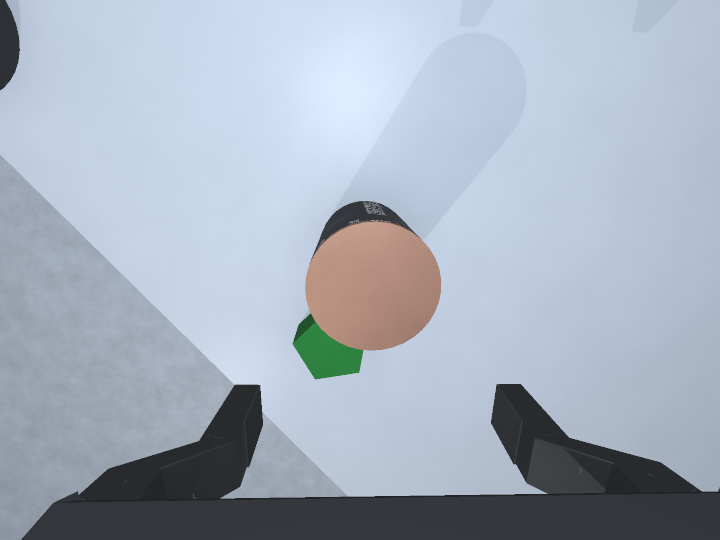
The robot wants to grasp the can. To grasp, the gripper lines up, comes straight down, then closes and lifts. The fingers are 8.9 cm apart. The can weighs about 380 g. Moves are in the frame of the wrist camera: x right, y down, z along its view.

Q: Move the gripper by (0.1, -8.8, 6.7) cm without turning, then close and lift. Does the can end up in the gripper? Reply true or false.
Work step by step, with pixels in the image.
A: Open fingertips: (296, 205) and (451, 207)
Their height above the table: 8.6 cm
Way in: clear.
The fingers overlap it by 2.4 cm from their tips.
They meet a corner or a slope.
That's too steep for friction to hold.
Answer: false
